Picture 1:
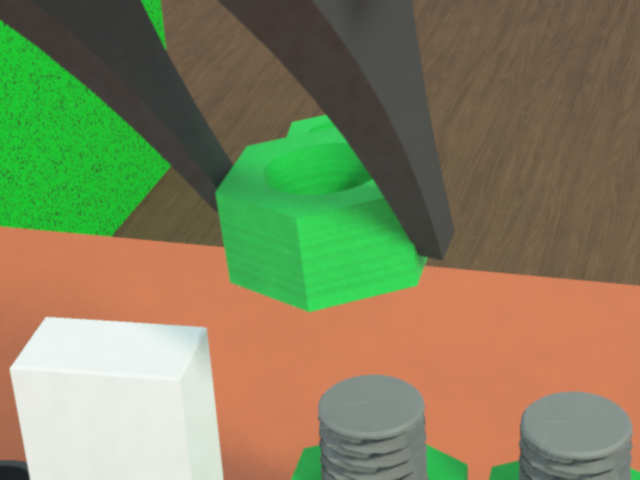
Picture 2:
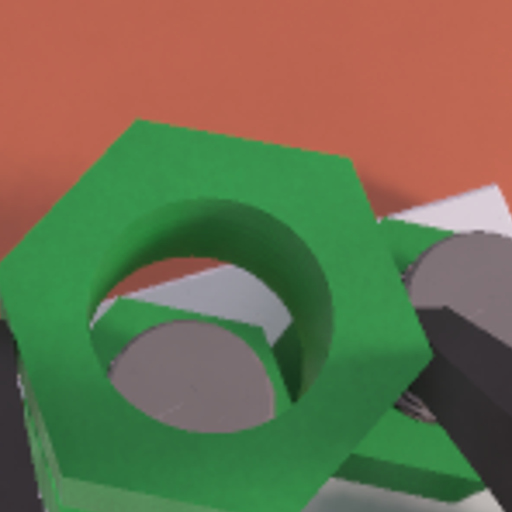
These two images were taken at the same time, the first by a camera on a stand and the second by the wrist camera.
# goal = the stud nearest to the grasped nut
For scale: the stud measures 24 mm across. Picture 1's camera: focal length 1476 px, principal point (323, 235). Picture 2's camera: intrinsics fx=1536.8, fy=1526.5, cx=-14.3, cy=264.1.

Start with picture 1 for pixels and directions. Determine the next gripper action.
Tilt the grasped nut's back end 3.3° to the right, pivoting on its bottom. Shift the grasped nut 0.006 m to the right. Then slide it straight on.
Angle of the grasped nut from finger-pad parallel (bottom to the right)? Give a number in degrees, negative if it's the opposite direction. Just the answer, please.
3.7
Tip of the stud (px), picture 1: (370, 402)
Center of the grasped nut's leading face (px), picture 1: (334, 258)
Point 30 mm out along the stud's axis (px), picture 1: (365, 282)
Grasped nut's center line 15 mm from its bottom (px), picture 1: (326, 192)
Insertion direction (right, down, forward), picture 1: [0.06, 0.88, 0.47]
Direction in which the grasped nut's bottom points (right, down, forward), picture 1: [0.11, 0.89, 0.44]
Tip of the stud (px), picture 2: (189, 399)
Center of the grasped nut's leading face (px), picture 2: (193, 360)
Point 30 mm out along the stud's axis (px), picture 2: (226, 345)
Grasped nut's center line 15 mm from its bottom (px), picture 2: (205, 326)
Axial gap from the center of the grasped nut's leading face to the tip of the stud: 0.036 m
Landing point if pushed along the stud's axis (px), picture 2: (154, 423)
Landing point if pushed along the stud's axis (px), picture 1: (343, 404)
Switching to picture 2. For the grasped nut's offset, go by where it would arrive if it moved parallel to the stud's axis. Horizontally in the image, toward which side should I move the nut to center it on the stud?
The right.
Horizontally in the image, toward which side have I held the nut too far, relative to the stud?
The left.
